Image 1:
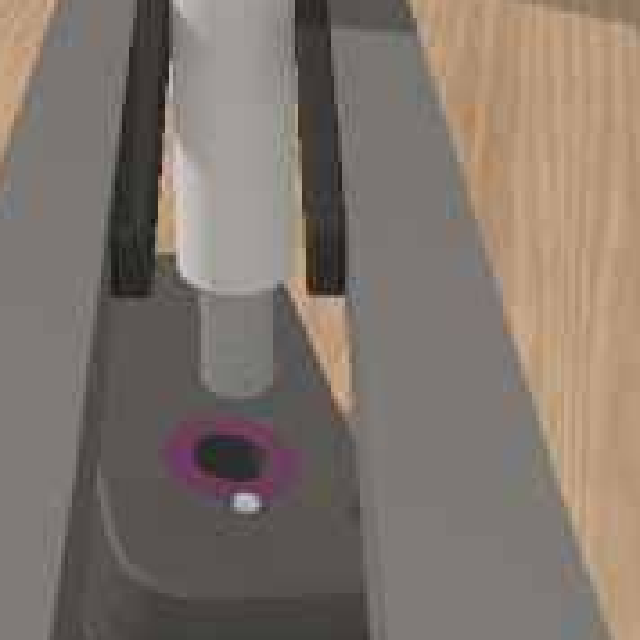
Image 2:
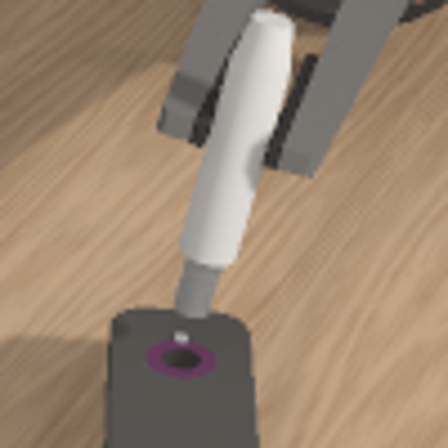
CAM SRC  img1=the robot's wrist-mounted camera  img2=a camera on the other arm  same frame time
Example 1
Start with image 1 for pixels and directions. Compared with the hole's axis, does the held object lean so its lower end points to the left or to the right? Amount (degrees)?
right, 9 deg
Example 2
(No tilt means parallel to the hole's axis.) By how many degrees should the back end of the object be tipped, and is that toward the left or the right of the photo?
9°, toward the right.
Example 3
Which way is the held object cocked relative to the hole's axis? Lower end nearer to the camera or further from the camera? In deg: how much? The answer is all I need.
further, 4 deg
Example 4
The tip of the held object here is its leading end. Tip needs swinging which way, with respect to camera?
Toward the camera.
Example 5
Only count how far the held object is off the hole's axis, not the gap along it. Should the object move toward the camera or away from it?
away
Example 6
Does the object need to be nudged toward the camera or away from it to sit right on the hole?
Away from it
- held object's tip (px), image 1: [238, 384]
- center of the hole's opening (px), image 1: [230, 457]
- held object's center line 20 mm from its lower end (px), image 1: [234, 155]
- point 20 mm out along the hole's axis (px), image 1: [271, 235]
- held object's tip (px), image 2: [189, 313]
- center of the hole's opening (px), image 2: [181, 359]
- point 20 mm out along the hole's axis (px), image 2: [189, 244]
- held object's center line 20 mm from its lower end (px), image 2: [222, 199]
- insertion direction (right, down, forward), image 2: [0.01, 0.90, 0.43]
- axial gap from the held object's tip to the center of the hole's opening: 8 mm
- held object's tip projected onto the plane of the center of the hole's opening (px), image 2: [186, 355]
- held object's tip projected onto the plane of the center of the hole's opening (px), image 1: [223, 466]
